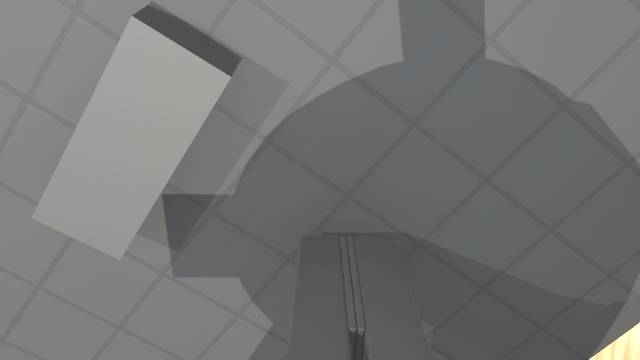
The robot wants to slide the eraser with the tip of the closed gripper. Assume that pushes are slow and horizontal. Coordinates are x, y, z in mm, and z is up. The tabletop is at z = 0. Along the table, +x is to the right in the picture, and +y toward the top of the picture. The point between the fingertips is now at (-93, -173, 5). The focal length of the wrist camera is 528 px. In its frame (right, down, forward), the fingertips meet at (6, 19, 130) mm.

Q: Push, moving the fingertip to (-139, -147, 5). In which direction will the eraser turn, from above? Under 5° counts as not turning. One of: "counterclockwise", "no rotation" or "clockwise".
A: clockwise
